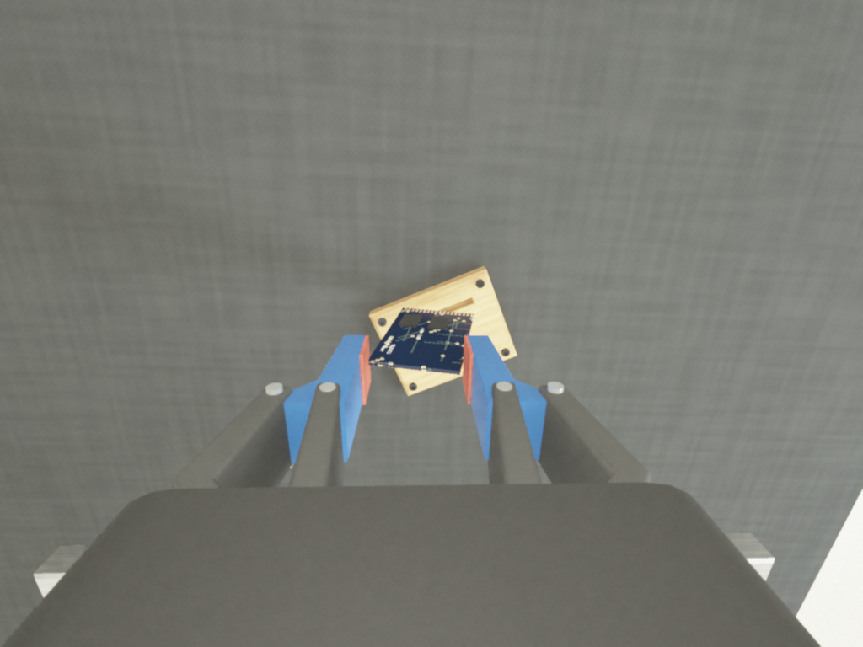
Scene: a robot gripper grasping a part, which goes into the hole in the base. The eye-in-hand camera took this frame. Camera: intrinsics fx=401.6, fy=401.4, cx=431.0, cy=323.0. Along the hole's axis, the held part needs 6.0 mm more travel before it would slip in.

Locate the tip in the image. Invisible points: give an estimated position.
[438, 311]
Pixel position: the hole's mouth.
[438, 314]
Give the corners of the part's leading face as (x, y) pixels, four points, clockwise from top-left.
[402, 307], [474, 313], [474, 316], [403, 310]
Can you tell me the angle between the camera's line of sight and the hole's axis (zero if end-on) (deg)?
19
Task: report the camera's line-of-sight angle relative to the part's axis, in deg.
25
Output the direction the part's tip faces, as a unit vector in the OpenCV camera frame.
[0.19, -0.42, 0.89]
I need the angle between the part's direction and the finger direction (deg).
14
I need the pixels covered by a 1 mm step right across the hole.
1.9
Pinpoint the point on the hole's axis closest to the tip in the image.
[439, 317]
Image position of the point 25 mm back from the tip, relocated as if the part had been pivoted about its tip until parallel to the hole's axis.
[440, 329]
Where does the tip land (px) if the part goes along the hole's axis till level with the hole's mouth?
[437, 308]
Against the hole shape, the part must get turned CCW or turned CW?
CCW
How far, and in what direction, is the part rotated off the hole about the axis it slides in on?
23 degrees clockwise
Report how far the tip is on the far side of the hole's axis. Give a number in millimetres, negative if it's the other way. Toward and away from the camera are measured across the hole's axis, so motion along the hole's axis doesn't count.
-3
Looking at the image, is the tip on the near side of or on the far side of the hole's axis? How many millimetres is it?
3 mm to the near side
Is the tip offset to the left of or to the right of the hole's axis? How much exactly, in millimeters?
0 mm
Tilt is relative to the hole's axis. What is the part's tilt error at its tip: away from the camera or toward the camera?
The tip is off by 3° toward the camera.
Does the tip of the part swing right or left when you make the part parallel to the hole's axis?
left
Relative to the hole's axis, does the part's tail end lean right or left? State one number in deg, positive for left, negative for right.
14
